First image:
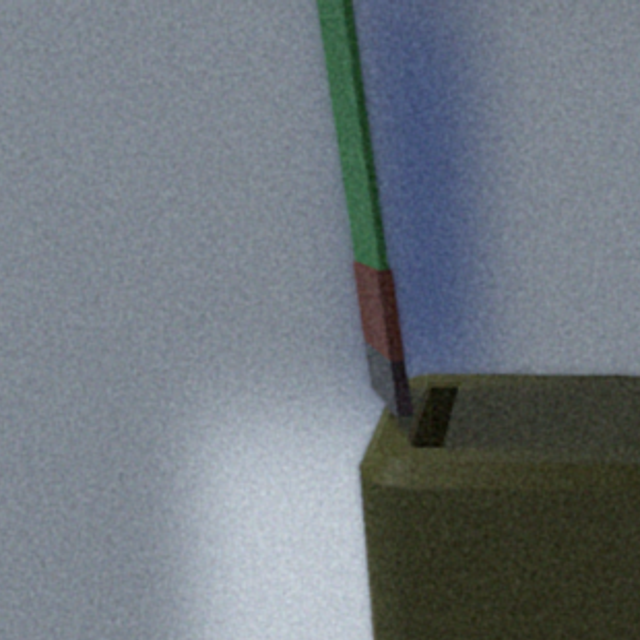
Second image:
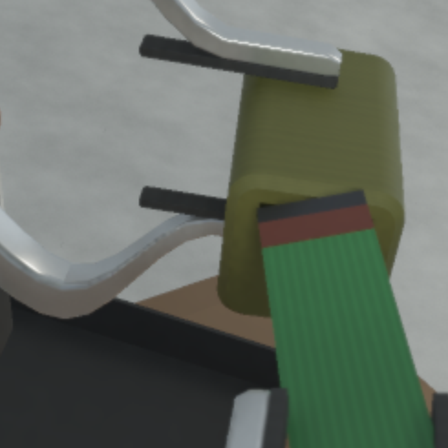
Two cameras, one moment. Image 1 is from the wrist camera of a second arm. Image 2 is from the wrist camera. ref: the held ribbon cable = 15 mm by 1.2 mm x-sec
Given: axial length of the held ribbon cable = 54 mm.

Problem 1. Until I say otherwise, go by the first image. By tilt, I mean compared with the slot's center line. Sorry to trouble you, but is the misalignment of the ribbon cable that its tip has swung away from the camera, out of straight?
No
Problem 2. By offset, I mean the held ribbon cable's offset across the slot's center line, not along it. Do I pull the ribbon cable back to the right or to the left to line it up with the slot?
right
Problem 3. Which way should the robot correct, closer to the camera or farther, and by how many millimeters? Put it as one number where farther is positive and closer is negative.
+0.8 mm
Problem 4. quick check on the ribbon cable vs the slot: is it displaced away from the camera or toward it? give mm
toward the camera, 0.8 mm
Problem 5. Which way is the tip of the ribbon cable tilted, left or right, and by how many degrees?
Right, 5 degrees
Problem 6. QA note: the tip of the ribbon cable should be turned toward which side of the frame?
Left
